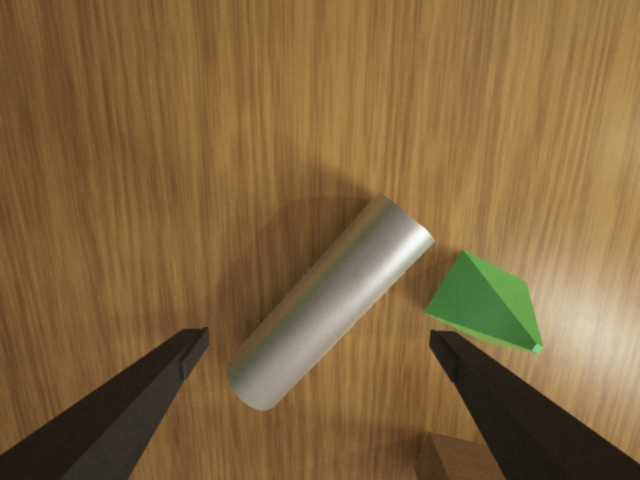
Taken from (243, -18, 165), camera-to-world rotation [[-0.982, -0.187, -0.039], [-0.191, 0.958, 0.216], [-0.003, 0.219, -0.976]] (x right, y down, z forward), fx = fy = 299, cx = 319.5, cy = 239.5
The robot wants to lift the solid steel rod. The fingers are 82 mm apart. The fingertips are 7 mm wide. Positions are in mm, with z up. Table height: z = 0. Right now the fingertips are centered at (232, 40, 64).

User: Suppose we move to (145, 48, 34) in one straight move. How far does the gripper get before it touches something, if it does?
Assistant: About 43 mm

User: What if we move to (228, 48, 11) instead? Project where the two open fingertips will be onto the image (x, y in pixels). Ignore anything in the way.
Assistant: (250, 298) and (399, 299)

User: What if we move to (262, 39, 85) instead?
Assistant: (84, 350) and (358, 353)

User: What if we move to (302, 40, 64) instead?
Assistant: (18, 301) and (243, 303)

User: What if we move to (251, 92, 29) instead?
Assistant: (186, 382) and (343, 383)
